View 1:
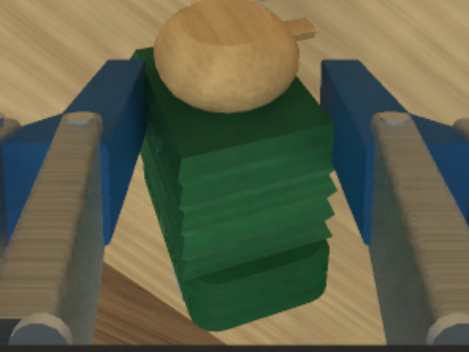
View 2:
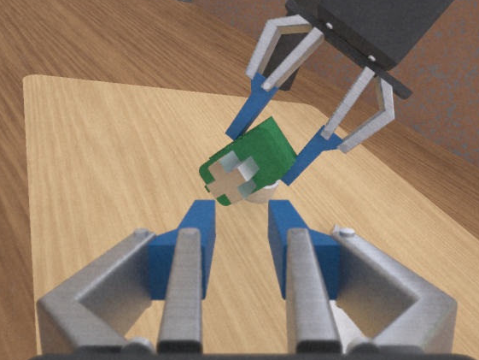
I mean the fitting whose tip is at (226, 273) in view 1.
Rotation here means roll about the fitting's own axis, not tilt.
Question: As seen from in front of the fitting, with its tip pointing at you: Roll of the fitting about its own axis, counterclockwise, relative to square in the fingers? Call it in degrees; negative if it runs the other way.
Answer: -19
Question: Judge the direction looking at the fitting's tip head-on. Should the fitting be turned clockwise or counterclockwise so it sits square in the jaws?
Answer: counterclockwise
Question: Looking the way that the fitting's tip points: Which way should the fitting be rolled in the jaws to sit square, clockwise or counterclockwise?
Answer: clockwise
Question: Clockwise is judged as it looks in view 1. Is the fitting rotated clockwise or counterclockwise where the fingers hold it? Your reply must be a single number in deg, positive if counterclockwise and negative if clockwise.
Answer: 19
